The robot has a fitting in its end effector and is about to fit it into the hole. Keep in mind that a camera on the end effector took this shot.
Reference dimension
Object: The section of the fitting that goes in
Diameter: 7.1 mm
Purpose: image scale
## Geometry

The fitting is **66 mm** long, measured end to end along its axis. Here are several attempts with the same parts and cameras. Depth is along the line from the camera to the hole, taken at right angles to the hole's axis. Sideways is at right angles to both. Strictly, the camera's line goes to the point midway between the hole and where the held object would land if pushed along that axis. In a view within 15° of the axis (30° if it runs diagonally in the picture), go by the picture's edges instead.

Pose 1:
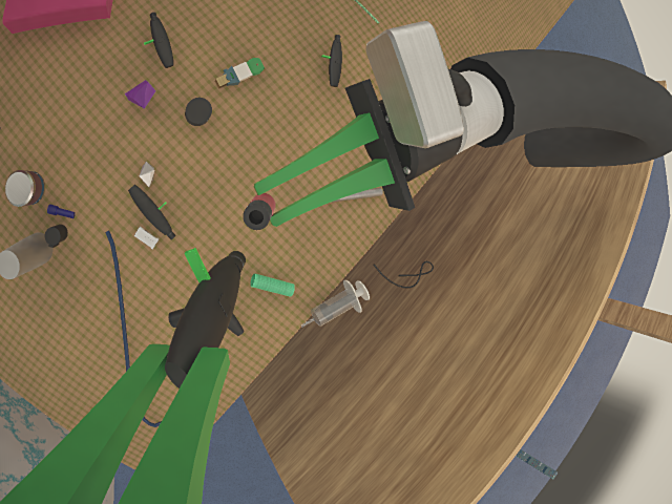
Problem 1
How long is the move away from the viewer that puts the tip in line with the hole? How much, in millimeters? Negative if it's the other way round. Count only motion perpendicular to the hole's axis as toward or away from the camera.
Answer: -0.8
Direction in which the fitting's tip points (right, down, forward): [-0.06, -0.36, 0.93]

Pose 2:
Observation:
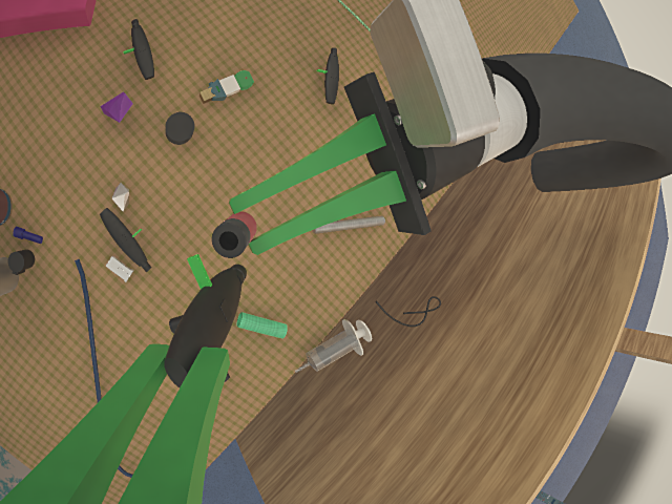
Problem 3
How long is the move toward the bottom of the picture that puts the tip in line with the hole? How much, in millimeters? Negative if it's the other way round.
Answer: -12.3
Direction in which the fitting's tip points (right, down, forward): [-0.06, -0.27, 0.96]

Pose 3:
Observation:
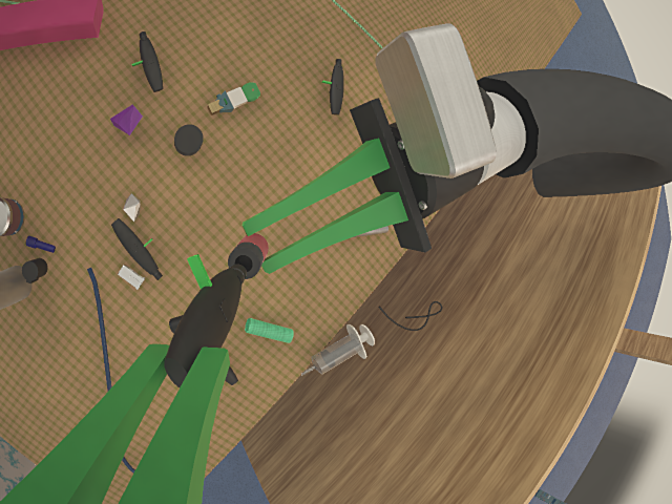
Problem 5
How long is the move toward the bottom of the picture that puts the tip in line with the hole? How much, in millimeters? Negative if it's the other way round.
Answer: 0.0
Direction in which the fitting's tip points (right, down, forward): [-0.06, -0.27, 0.96]

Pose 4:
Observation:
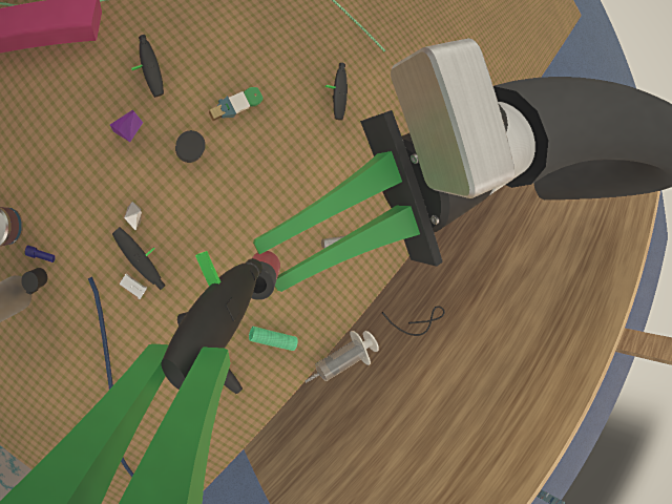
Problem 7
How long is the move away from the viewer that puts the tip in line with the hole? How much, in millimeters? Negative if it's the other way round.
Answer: +8.4
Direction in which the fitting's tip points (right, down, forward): [0.05, -0.31, 0.95]

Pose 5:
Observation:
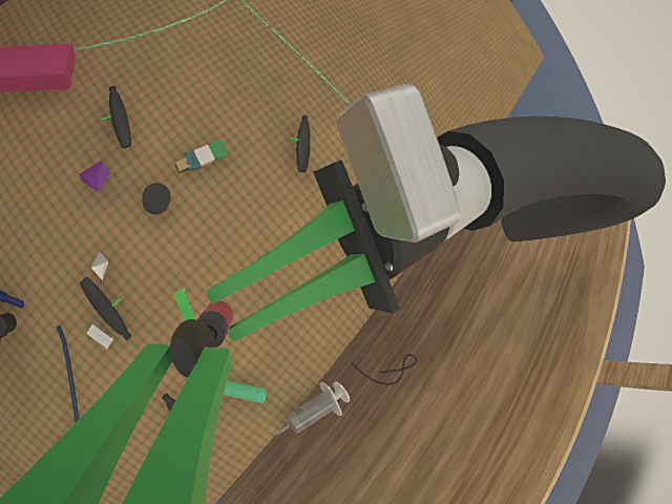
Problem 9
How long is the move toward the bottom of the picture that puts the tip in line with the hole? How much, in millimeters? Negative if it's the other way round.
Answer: 0.0
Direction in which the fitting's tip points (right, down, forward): [-0.30, 0.18, 0.94]

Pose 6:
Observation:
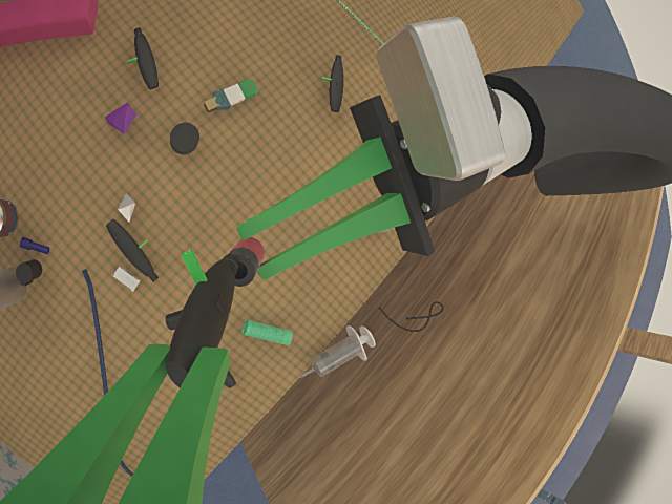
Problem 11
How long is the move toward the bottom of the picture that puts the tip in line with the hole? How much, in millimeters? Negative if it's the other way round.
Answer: +4.3
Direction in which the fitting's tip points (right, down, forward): [-0.10, -0.34, 0.94]
